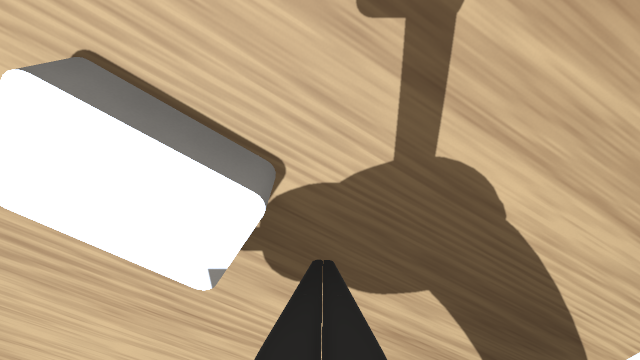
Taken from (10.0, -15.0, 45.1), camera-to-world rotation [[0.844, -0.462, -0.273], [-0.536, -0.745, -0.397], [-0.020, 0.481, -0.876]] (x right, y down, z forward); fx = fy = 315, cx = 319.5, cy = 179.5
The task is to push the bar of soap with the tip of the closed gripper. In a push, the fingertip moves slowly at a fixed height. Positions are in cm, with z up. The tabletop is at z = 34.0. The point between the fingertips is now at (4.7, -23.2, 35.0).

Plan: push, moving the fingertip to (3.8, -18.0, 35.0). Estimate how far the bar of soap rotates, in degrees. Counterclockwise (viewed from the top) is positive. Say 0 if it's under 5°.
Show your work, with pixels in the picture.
The push goes from (323, 263) to (228, 185).
In the picture, it goes mostly left.
The center of mass is at (145, 182). Projected to the push's height, it's at (148, 179).
The push's line passes above the center of mass.
Pushing left, above the center of mass, turns it counterclockwise.
Answer: 12

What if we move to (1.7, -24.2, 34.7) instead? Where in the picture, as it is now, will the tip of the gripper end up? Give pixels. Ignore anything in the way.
(280, 298)

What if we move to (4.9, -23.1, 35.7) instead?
(325, 273)

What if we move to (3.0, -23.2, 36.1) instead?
(286, 299)

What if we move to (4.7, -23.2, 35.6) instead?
(322, 275)

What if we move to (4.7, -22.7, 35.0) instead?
(316, 255)

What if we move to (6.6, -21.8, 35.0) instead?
(346, 223)
